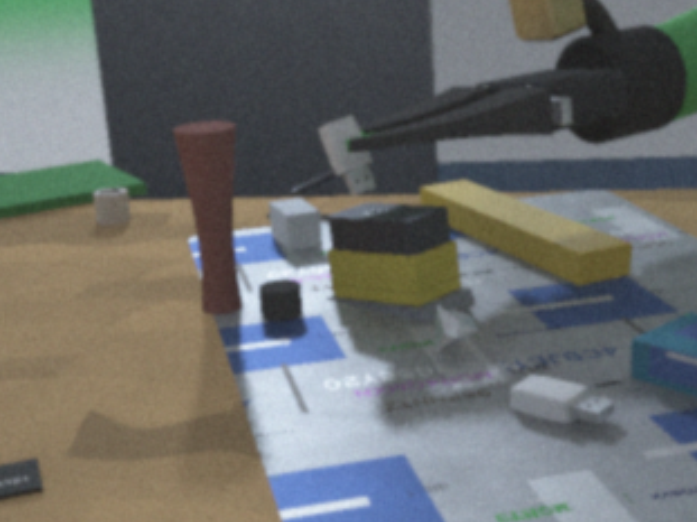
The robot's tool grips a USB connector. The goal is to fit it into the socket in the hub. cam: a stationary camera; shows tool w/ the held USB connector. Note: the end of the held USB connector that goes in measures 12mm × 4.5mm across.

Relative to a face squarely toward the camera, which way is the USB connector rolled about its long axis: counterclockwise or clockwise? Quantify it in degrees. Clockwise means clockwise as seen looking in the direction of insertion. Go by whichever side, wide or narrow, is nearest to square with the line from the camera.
Can't tell exactly from this view: somewhere between 3° clockwise and 38° counterclockwise. A closer look or another angle would help.
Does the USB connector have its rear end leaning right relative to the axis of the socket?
No
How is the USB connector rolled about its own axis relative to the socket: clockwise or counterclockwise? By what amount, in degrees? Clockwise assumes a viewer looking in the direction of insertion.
Unclear from this view: somewhere between 29° clockwise and 13° counterclockwise. I'd look again from closer, or from another side.
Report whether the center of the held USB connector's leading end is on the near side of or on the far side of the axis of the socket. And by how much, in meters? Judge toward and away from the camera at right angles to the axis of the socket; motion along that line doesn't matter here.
Unclear from this view: probably between 0.0030 m to the near side and 0.0200 m to the far side. I'd look again from closer, or from another side.
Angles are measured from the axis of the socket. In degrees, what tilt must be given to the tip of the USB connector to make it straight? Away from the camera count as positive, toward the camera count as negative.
+12°
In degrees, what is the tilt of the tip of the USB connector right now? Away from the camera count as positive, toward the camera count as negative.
-12°
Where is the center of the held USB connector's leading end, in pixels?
(364, 192)
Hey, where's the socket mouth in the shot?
(374, 211)
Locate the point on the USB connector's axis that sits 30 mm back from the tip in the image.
(340, 133)
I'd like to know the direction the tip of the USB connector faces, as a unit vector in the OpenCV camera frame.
[0.39, 0.92, 0.05]
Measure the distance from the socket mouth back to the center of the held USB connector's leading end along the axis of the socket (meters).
0.0093 m
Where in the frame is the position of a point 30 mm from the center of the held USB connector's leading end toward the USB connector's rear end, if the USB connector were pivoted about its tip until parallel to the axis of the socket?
(356, 129)
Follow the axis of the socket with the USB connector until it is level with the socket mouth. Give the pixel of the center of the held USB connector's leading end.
(367, 211)
